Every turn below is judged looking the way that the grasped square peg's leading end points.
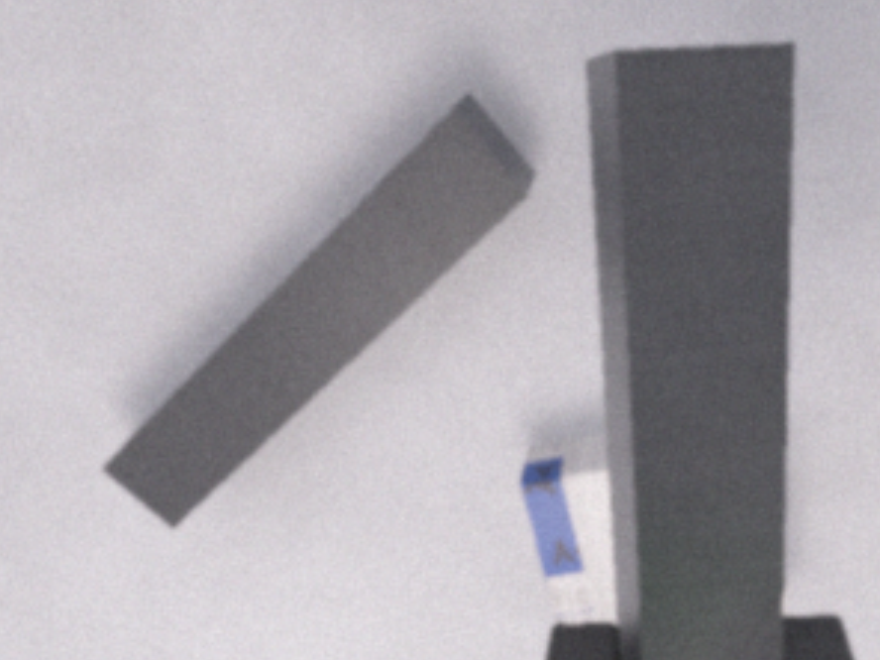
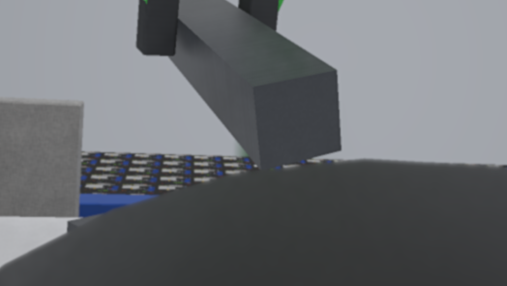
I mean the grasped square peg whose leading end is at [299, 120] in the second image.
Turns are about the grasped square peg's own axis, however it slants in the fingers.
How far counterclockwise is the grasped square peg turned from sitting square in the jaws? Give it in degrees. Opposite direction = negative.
-12.3
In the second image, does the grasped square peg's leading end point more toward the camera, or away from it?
Toward
